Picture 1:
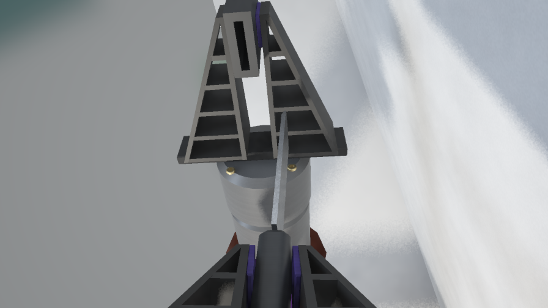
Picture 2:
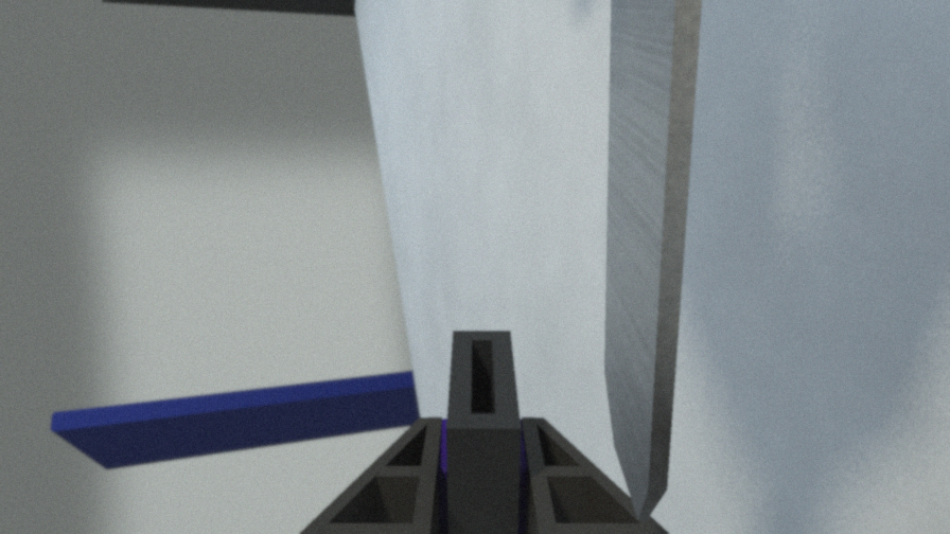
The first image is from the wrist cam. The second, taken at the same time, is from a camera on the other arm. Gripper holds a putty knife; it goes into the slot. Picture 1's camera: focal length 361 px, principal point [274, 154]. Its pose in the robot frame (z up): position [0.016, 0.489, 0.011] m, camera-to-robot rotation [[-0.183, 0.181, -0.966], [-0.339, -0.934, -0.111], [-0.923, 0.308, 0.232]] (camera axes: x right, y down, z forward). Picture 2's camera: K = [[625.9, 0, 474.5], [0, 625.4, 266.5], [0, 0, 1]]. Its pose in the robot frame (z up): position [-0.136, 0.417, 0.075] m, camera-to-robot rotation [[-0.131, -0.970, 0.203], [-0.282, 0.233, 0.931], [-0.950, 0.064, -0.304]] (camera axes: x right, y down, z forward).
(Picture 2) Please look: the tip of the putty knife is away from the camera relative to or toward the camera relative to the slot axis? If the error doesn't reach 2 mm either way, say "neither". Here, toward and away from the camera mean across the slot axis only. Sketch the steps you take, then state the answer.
Picture 2: tip at [629, 480], slot at [482, 373]
Picture 1: tip at [286, 120], slot at [242, 47]
Let g be the gap along the axis, d the offset away from picture 2's camera, and s the offset to the right in picture 2
s ≈ 20.1 mm
In picture 2 it looks -11.7 mm out along the axis: 0.84 g + 0.54 d - 0.06 s = -11.7
In picture 1 it looks 28.6 mm out along the axis: 0.49 g - 0.86 d - 0.12 s = 28.6
Solving: g = 7.8 mm, d = -31.6 mm
=> toward
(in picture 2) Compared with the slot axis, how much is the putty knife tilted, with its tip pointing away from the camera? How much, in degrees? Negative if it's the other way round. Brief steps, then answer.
If it were straight, the putty knife would be seen about 49° from end-on
It's seen about 48° from end-on
Its back end leans 49 - 48 = 1° toward the camera, so its tip points away from the camera
=> 1
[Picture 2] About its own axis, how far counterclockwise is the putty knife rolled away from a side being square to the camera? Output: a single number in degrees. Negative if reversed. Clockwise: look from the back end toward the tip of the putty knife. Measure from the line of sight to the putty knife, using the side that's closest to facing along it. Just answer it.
15
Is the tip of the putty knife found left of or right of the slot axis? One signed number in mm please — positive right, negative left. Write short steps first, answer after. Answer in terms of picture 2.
Tip at [629, 480], slot at [482, 373]
Gap along the axis ≈ 7.8 mm
Pushed straight in, it lands at [622, 533]
Its miss has a component of 143.5 px right
Scale that way ≈ 7.12 px/mm
Offset = 143.5 / 7.12 = 20.2 mm
=> 20.2
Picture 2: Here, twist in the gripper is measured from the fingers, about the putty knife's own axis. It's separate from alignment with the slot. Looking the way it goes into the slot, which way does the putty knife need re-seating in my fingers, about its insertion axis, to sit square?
Clockwise
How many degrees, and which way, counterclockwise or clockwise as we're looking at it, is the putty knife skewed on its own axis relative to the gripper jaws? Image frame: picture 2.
6 degrees counterclockwise
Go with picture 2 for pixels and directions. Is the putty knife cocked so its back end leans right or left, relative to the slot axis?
left
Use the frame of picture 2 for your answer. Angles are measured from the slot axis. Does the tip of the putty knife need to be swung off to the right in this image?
No.
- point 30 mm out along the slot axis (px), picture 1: [236, 89]
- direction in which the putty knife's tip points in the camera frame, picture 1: [0.07, -0.71, 0.70]
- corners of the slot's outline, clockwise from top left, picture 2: [471, 339], [492, 339], [495, 413], [470, 413]
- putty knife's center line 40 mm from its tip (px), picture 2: [643, 119]
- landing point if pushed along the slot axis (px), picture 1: [285, 110]
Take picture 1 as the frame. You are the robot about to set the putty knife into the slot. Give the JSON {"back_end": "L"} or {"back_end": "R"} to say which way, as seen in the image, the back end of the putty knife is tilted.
{"back_end": "L"}
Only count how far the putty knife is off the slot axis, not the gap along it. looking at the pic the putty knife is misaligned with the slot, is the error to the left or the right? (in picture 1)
to the right
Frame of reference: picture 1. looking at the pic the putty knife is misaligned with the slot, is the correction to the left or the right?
to the left
